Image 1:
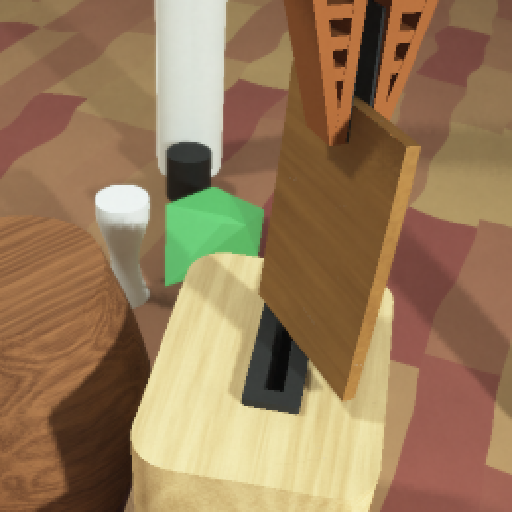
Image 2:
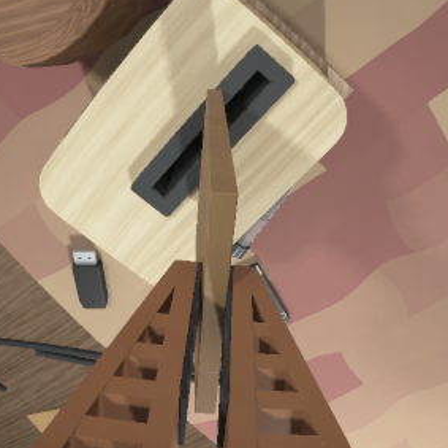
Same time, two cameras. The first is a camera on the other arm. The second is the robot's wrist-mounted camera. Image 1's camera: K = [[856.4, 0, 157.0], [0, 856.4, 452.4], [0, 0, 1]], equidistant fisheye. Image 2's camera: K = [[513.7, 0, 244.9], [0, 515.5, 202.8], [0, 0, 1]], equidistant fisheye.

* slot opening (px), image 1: (285, 329)
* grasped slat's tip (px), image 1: (303, 343)
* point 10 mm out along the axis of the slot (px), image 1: (289, 304)
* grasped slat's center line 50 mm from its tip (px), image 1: (334, 195)
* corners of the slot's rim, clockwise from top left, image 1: (288, 277), (304, 279), (283, 390), (264, 387)
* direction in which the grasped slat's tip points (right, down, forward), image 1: [-0.05, 0.67, 0.74]
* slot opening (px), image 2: (208, 136)
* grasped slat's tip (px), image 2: (207, 167)
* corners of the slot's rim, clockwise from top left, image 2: (257, 70), (270, 81), (164, 197), (151, 187)
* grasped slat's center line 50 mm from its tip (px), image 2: (210, 245)
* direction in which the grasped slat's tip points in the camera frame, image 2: [-0.08, -0.42, 0.90]
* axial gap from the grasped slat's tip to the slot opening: 2.4 mm
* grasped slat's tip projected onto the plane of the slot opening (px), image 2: (208, 164)
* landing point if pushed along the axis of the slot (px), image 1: (303, 349)
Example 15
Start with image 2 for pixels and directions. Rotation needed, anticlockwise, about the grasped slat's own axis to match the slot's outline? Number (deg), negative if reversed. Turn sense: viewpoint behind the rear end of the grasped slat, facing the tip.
-36
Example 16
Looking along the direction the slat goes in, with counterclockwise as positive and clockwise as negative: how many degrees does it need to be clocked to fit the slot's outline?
-36°
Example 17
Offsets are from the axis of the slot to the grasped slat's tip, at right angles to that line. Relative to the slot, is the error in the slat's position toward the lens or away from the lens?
Away from the lens
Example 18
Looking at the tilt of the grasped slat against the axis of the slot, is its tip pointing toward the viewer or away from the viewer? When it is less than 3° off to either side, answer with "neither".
neither
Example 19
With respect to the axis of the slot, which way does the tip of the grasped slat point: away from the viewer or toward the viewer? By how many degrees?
away, 1°
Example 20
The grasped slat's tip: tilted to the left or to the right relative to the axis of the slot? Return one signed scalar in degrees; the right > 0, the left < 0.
-4
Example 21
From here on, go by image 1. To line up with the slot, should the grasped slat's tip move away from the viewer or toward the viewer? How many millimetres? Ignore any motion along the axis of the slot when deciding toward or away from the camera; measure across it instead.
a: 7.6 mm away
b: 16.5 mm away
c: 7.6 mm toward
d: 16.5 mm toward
a
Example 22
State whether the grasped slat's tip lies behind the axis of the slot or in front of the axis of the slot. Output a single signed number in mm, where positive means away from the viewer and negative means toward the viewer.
-7.6
